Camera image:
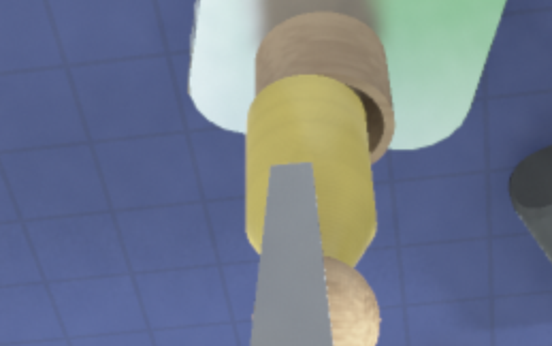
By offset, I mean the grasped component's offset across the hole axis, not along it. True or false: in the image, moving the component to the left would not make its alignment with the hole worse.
False

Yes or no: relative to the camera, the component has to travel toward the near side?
No
